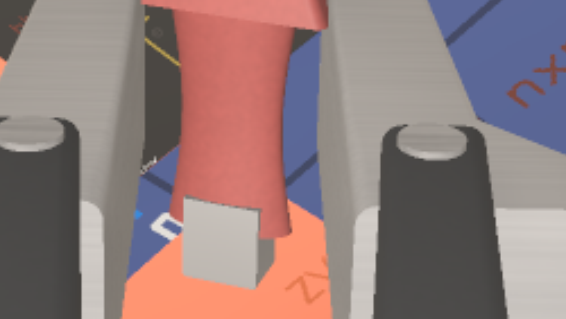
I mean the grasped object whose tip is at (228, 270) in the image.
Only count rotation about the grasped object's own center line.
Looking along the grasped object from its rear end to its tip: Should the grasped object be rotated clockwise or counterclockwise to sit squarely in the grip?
Counterclockwise
